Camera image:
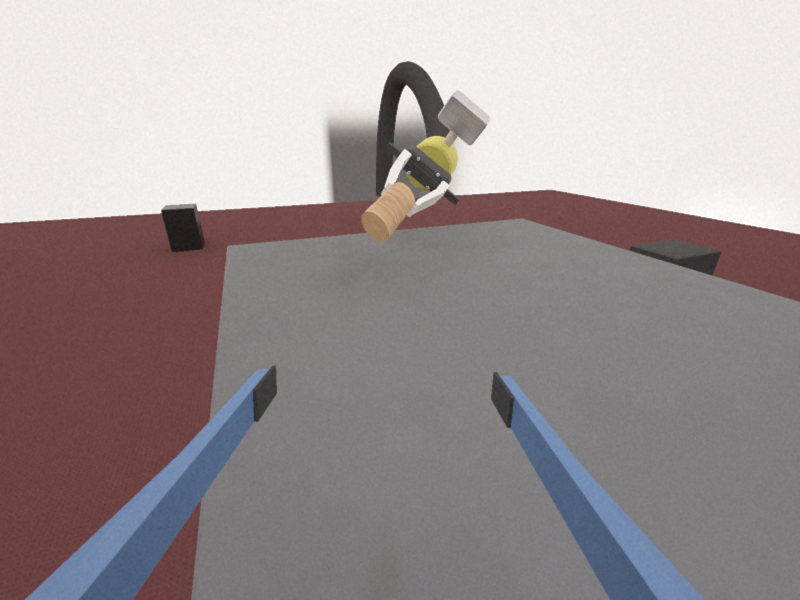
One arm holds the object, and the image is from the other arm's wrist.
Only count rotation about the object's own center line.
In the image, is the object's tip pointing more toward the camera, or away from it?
toward

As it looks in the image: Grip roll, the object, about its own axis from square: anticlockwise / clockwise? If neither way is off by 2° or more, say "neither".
clockwise
